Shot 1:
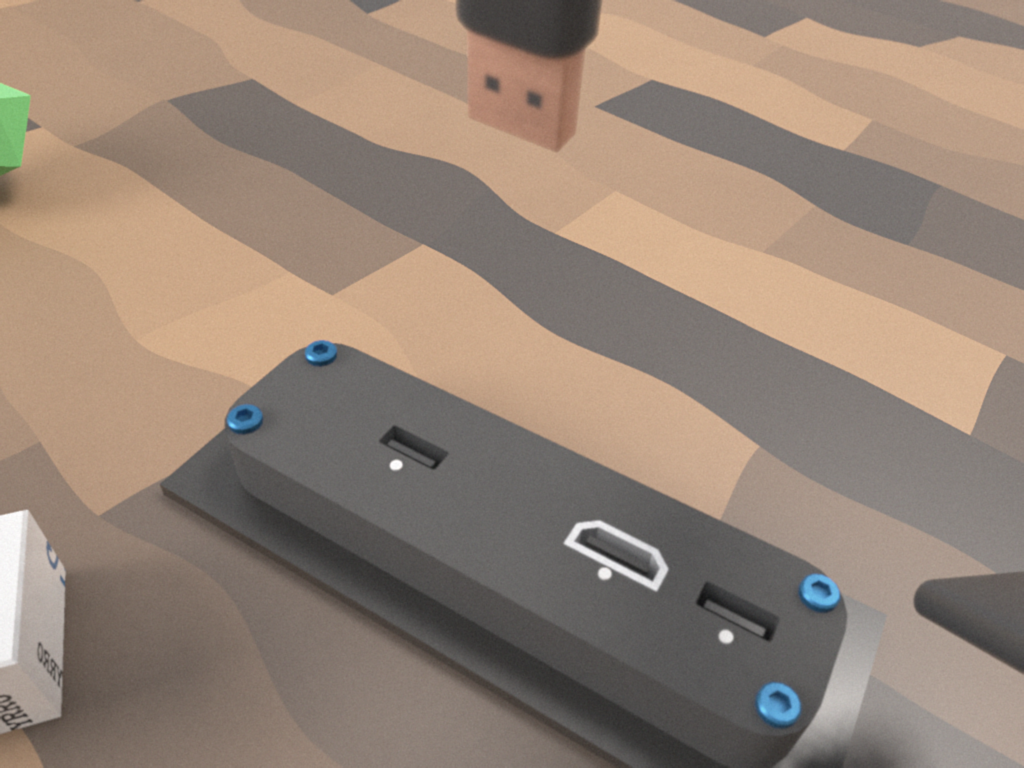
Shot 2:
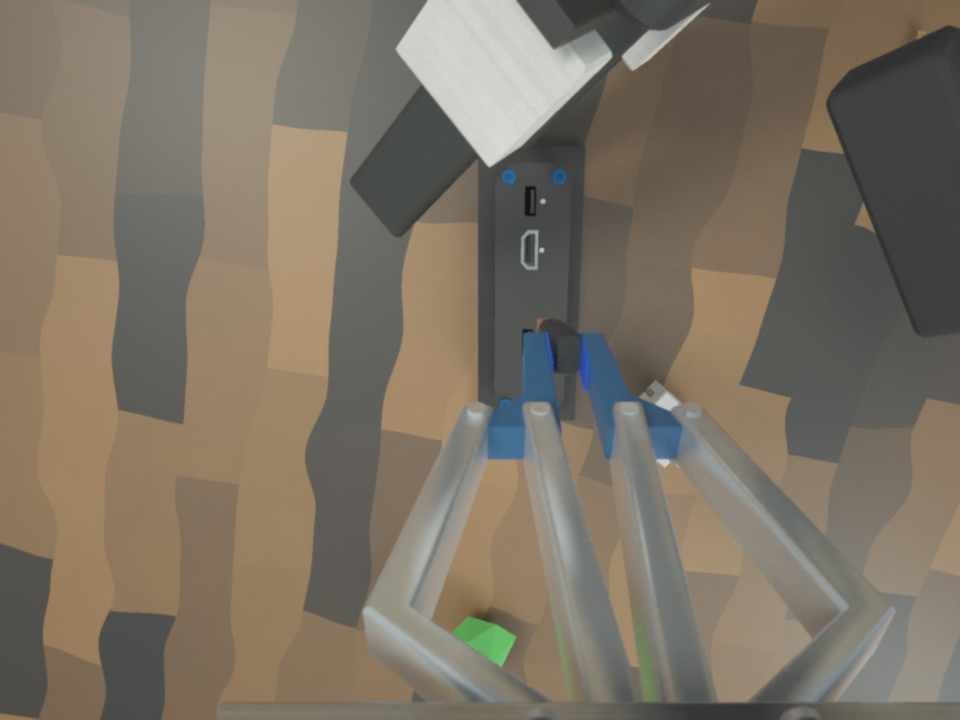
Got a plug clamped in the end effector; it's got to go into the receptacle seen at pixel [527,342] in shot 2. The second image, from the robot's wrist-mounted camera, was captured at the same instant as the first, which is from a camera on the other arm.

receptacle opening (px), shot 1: (413, 447)
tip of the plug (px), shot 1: (521, 126)
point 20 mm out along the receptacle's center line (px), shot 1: (408, 368)
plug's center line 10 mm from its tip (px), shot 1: (525, 45)
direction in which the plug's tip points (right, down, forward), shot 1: [-0.04, 0.61, 0.79]
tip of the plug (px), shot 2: (543, 335)
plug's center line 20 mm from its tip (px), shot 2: (556, 345)
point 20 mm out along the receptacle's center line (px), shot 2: (531, 353)
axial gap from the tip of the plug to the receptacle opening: 68.8 mm
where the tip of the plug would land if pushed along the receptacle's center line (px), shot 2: (528, 301)
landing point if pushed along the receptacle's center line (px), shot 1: (500, 491)

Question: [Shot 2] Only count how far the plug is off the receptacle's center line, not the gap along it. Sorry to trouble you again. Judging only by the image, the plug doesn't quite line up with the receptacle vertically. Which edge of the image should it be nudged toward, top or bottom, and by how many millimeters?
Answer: Bottom, 18.5 mm

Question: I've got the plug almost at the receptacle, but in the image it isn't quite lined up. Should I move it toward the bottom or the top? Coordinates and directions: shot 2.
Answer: bottom

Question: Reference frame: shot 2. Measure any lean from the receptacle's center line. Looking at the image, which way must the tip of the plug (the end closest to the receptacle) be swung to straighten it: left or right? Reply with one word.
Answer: right

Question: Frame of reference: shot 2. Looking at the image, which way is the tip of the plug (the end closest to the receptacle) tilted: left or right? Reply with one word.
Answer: left

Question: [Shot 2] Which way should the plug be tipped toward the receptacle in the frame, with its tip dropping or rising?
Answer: rising

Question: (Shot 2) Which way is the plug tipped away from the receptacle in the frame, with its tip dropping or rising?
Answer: dropping

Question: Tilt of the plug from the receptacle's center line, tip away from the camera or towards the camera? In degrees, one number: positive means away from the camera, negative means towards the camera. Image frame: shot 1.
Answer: 7
